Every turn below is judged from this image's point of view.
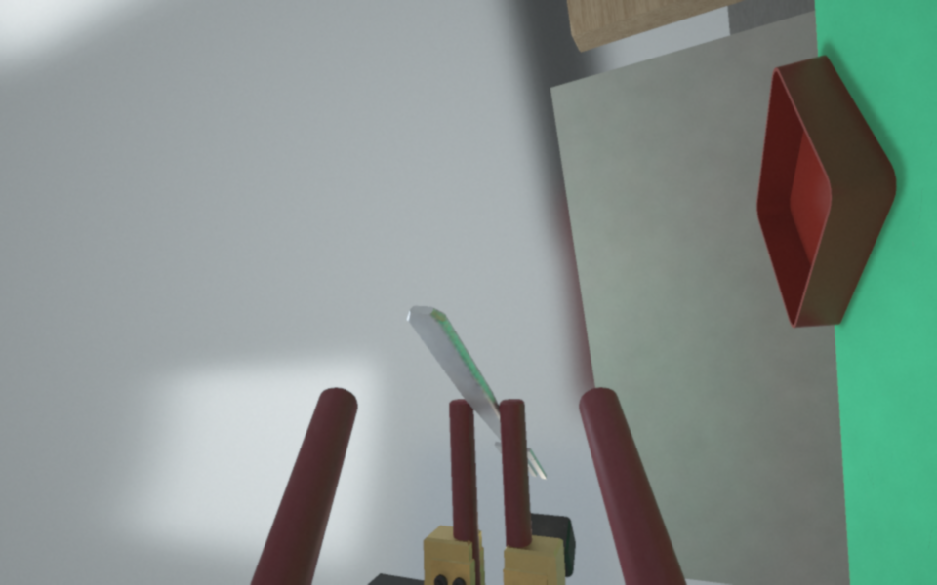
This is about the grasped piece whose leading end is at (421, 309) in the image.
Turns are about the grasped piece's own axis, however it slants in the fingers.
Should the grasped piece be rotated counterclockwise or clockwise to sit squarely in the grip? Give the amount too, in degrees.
counterclockwise, 9 degrees
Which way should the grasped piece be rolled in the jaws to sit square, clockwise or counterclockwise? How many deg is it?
counterclockwise, 9 degrees
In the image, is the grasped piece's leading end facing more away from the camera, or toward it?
toward
